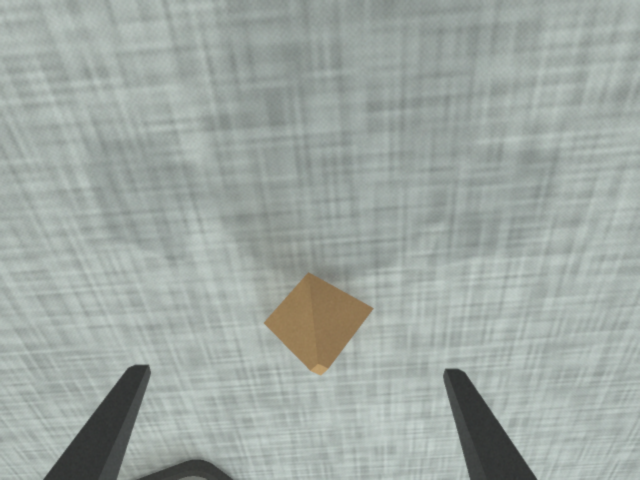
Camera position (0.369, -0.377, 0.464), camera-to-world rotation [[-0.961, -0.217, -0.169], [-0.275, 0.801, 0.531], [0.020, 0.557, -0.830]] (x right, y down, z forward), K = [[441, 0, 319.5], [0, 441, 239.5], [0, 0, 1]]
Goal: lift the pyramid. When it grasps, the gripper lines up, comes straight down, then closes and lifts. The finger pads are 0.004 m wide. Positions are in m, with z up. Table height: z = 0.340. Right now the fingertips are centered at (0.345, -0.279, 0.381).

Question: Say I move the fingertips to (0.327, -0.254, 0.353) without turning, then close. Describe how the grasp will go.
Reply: It slips out as the fingers close.
